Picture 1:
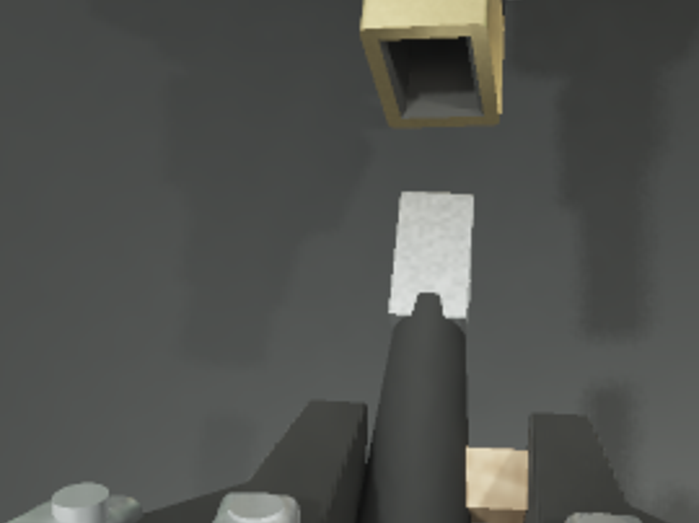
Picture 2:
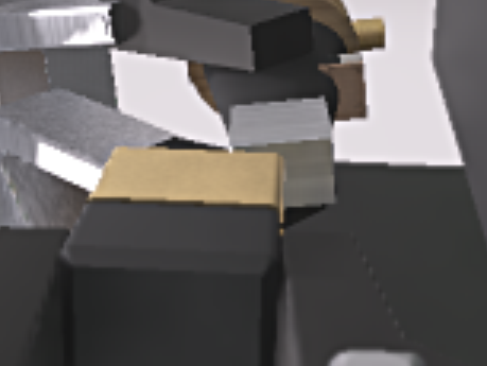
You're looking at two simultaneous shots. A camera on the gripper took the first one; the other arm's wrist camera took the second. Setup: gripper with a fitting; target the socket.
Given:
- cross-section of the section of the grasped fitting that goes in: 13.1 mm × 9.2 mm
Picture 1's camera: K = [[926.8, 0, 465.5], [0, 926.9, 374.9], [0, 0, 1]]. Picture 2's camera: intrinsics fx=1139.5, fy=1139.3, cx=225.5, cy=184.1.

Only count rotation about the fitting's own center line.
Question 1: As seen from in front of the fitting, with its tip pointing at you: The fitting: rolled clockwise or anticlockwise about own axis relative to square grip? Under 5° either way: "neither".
neither
